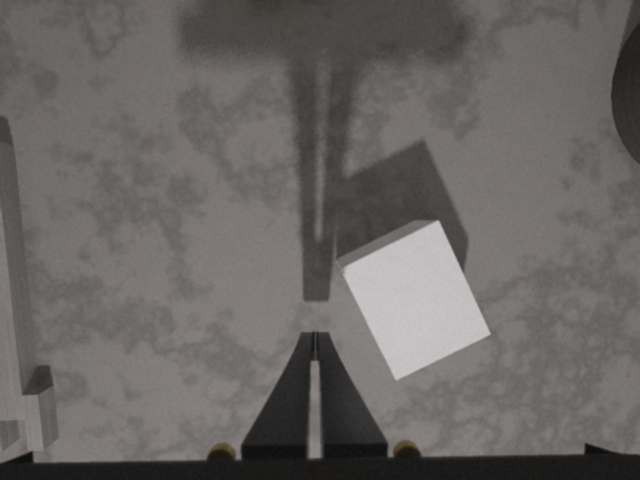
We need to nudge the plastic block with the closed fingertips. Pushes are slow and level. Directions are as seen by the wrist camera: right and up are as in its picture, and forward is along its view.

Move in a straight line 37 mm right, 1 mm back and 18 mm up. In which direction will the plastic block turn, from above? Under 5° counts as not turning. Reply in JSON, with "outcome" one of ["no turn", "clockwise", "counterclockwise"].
{"outcome": "no turn"}

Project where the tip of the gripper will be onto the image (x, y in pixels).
(386, 301)

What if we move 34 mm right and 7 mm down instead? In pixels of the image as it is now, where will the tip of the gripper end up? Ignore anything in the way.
(379, 349)

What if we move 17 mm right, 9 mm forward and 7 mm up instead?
(345, 317)
